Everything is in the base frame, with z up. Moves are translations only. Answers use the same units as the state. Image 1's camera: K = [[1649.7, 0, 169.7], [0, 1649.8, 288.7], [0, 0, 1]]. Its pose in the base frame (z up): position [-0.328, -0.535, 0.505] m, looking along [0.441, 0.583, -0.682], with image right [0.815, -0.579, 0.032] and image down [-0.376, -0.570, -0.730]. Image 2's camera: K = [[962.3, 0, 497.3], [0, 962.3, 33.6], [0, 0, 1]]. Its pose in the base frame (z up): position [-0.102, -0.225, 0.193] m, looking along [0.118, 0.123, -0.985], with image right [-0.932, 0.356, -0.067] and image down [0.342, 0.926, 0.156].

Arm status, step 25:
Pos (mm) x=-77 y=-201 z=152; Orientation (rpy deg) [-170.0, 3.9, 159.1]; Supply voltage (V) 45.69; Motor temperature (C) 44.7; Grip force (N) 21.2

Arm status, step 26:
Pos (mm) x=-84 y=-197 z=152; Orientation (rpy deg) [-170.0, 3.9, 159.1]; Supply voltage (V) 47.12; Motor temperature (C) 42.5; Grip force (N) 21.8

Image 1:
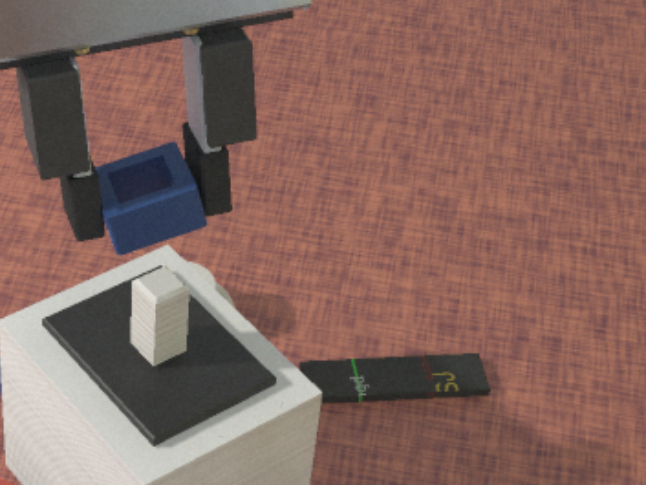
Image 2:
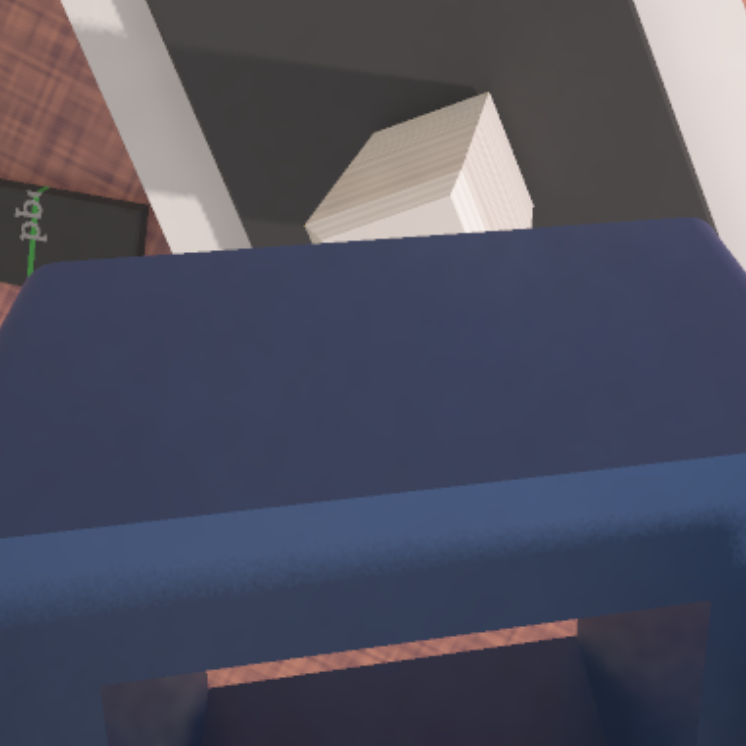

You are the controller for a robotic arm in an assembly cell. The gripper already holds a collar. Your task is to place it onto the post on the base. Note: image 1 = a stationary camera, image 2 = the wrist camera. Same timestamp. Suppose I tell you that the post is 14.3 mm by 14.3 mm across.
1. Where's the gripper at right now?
x=-84 y=-197 z=152
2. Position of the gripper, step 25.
x=-77 y=-201 z=152
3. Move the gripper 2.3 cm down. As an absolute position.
x=-84 y=-197 z=129
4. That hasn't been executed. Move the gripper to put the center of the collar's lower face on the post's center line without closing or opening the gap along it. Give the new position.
x=-79 y=-197 z=152
